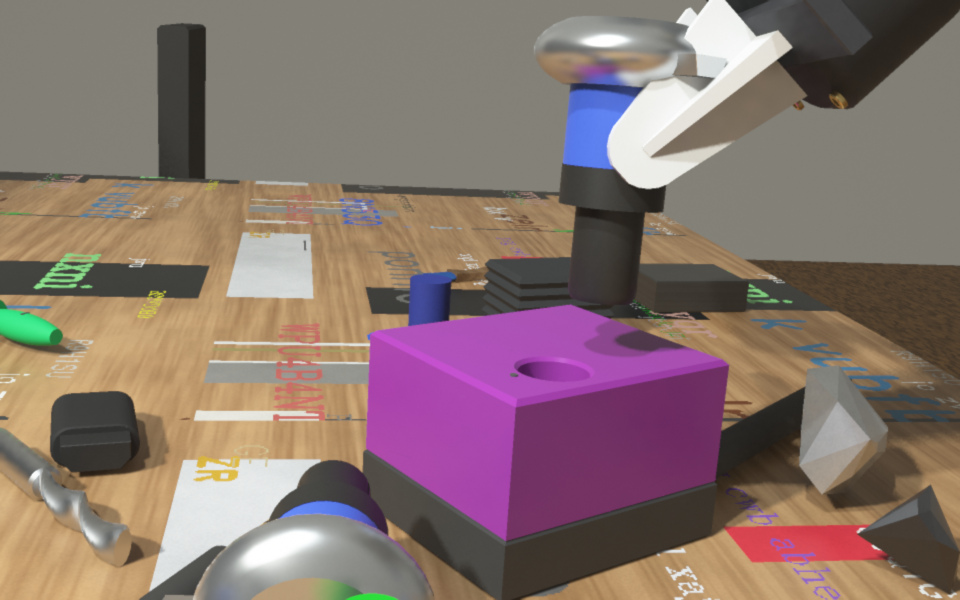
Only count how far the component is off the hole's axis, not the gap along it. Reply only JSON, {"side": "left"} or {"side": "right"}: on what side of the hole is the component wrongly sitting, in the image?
{"side": "right"}

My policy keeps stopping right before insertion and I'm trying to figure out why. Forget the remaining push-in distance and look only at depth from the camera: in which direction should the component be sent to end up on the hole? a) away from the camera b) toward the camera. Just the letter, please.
b

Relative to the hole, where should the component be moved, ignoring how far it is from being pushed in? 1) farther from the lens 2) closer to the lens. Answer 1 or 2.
2

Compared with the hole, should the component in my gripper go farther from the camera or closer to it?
It should go closer to the camera.

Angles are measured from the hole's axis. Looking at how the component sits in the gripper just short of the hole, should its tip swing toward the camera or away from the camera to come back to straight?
Its tip should swing 5° away from the camera.
